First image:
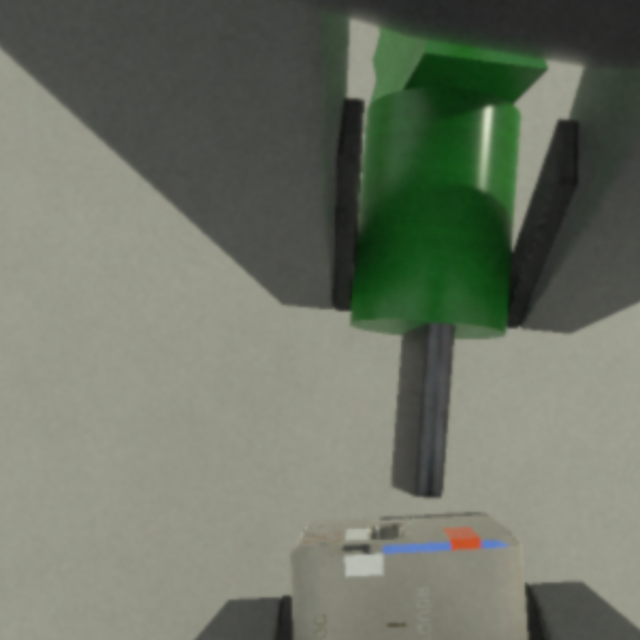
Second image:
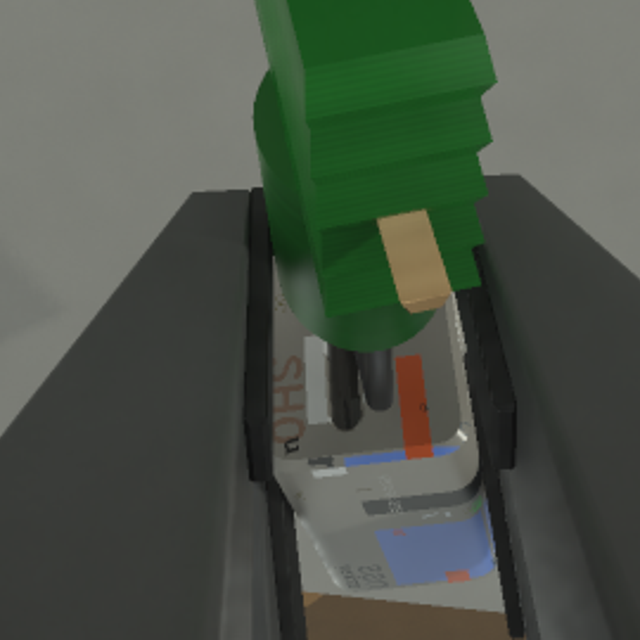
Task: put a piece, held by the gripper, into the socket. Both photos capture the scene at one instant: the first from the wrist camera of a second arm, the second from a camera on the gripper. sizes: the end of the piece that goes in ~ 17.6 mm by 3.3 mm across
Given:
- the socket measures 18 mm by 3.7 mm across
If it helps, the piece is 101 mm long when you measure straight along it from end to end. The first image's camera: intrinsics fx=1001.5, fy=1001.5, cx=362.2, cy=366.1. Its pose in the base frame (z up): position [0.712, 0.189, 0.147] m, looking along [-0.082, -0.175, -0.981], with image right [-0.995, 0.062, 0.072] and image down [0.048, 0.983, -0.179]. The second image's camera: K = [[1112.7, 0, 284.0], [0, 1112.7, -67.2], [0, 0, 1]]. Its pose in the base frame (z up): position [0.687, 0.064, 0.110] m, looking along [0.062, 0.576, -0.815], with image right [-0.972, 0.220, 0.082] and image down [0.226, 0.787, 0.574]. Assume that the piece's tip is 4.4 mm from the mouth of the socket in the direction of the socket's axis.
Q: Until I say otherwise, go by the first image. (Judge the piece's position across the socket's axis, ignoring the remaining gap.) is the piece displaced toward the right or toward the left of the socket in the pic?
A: toward the right

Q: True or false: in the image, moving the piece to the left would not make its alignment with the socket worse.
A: True

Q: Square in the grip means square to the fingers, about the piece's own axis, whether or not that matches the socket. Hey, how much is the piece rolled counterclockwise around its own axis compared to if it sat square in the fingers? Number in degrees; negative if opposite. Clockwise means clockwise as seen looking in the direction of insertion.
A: +9

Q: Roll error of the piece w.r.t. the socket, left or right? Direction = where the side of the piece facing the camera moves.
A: Right

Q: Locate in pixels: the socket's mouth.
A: [385, 530]

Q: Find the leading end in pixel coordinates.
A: [414, 492]

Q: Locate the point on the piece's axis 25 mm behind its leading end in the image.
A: [430, 281]

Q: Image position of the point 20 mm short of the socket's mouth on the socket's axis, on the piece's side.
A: [376, 362]

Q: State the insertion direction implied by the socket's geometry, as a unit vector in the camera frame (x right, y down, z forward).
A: [0.05, 1.00, -0.05]

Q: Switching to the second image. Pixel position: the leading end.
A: [365, 344]

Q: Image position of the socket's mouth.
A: [341, 356]

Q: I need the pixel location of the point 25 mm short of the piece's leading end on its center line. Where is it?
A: [358, 231]

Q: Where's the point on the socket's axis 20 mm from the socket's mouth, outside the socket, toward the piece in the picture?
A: [310, 275]

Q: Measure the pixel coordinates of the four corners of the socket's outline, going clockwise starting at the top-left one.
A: [323, 293], [351, 289], [361, 425], [331, 429]

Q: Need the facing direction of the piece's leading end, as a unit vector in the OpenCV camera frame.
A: [0.08, 0.73, 0.68]

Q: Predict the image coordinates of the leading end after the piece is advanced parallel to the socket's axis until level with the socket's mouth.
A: [371, 360]

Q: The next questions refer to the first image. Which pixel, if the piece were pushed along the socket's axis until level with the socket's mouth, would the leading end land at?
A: [416, 529]
